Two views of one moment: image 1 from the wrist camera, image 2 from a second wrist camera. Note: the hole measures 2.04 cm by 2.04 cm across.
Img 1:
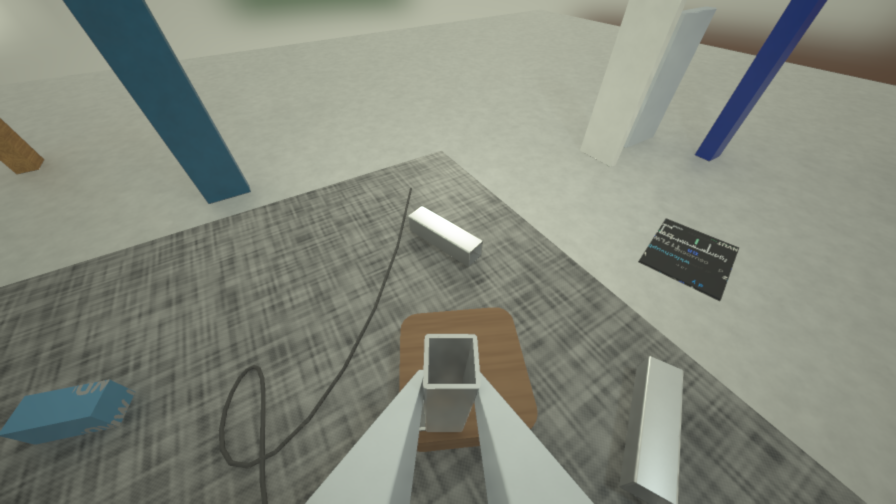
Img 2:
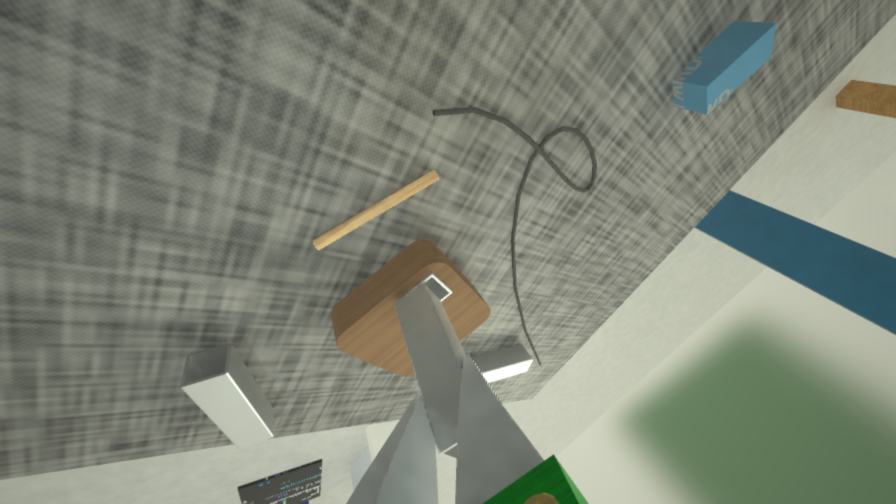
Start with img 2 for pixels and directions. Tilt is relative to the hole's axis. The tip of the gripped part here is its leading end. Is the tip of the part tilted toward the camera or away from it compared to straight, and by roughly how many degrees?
Away from the camera, 3°

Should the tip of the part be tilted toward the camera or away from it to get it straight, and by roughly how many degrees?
Toward the camera, 3°

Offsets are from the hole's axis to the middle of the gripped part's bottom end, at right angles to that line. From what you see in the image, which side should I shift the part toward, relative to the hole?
The right

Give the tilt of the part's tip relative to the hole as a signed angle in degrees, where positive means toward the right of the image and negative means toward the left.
+4°

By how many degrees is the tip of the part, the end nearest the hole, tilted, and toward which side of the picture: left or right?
4° to the right

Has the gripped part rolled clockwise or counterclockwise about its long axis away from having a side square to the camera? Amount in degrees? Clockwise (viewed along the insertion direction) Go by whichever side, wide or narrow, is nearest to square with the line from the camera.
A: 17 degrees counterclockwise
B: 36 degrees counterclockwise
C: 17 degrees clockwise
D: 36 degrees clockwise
A

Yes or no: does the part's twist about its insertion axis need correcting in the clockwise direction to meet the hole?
No

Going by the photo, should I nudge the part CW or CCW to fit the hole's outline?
Nudge it 4° CCW.

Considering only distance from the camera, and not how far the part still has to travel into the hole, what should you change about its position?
Move it farther from the camera

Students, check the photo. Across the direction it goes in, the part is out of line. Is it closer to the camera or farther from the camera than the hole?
Closer
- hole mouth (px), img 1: (434, 405)
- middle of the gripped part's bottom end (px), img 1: (444, 411)
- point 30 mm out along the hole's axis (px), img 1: (432, 386)
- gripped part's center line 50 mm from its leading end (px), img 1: (448, 381)
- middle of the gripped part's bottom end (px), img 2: (418, 302)
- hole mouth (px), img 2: (427, 296)
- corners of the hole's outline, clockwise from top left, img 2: (402, 300), (431, 276), (450, 292), (423, 314)
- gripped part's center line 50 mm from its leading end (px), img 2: (449, 384)
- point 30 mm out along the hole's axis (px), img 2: (449, 337)
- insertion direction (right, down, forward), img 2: [-0.41, -0.58, 0.71]
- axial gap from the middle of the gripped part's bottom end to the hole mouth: 0.32 cm
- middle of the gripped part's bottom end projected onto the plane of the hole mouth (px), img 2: (416, 298)
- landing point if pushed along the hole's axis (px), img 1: (444, 413)
